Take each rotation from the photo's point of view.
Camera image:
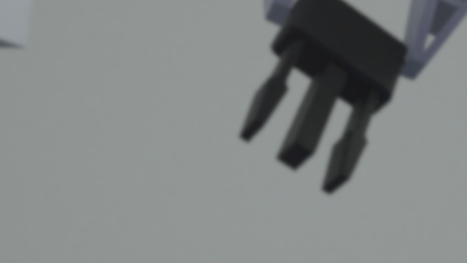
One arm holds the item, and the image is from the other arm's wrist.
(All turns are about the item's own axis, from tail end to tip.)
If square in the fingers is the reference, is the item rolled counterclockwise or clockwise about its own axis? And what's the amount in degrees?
clockwise, 11 degrees

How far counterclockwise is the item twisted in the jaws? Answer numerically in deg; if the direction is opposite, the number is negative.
-11
